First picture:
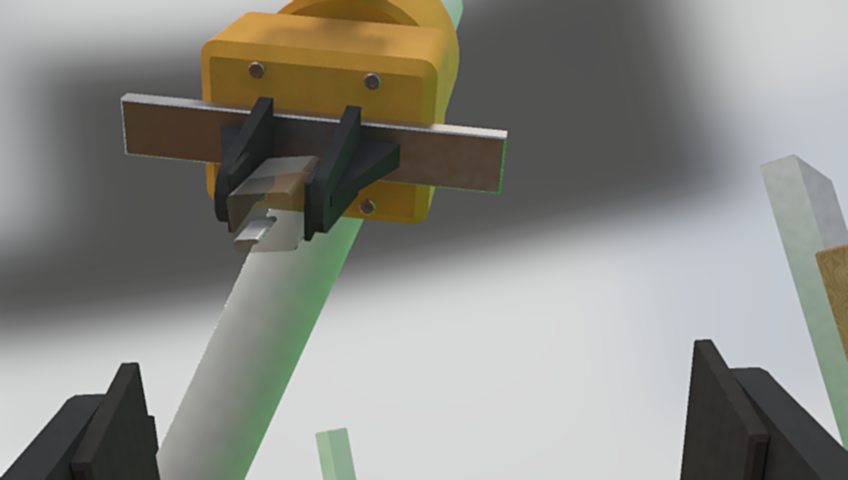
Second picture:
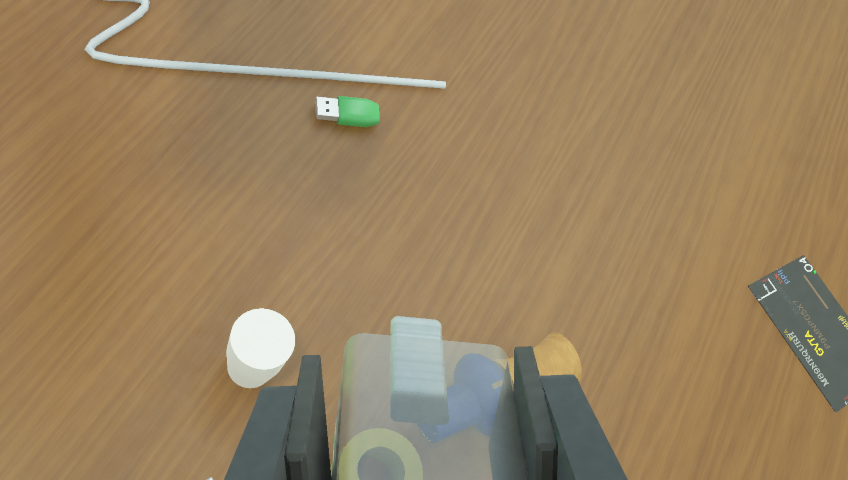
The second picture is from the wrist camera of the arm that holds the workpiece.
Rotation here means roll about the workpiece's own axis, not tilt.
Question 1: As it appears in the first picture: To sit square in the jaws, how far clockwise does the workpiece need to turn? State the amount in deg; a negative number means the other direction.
9
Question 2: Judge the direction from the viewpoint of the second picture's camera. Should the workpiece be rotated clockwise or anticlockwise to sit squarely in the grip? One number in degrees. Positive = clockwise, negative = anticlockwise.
-9
